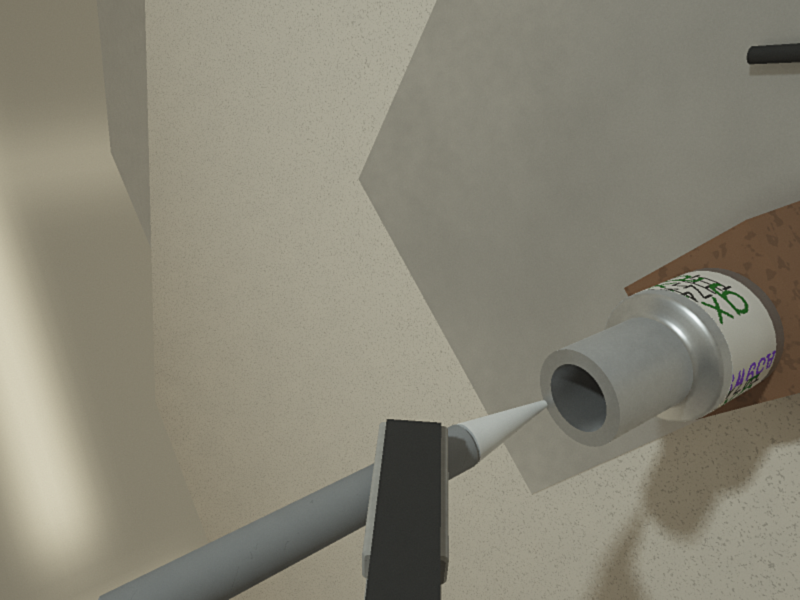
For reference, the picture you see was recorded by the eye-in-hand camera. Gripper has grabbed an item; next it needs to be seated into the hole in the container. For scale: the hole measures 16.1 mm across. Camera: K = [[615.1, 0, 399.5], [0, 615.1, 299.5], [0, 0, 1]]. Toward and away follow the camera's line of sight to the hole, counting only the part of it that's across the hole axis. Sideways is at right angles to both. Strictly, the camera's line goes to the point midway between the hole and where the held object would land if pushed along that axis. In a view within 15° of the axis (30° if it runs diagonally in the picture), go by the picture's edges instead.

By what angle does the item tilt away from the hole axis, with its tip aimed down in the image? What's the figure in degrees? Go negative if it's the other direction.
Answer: -1

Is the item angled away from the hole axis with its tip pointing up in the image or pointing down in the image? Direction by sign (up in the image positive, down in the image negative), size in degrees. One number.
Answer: 1

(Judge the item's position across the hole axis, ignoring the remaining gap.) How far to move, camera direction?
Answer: 11.2 mm toward the camera.

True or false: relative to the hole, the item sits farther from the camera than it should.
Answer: True

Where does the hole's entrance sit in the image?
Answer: [577, 398]

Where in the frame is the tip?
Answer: [544, 403]

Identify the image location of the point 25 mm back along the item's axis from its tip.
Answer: [465, 444]

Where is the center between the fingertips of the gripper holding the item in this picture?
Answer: [411, 465]

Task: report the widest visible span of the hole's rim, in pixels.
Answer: 74

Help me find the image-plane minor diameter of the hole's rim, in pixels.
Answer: 48

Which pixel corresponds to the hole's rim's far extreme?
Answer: [556, 407]

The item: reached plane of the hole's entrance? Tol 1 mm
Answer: Yes

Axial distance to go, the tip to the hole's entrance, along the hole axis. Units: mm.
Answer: 0.2 mm

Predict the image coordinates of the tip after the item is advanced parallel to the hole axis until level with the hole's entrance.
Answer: [544, 403]
